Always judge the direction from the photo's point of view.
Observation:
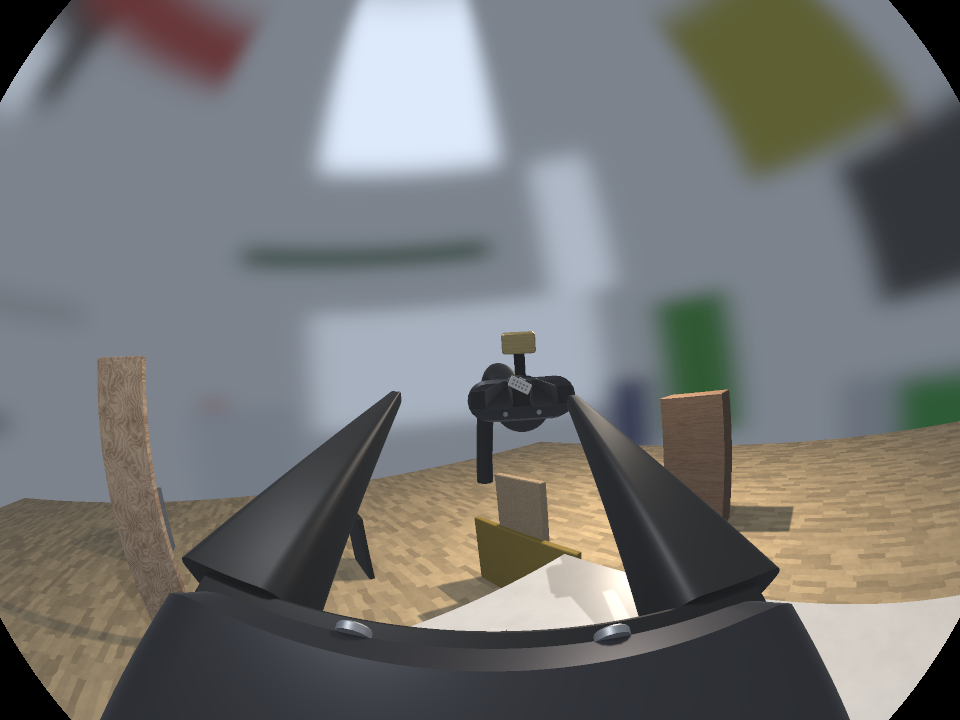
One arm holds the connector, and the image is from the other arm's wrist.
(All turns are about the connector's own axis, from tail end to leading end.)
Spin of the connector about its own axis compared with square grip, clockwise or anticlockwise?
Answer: clockwise
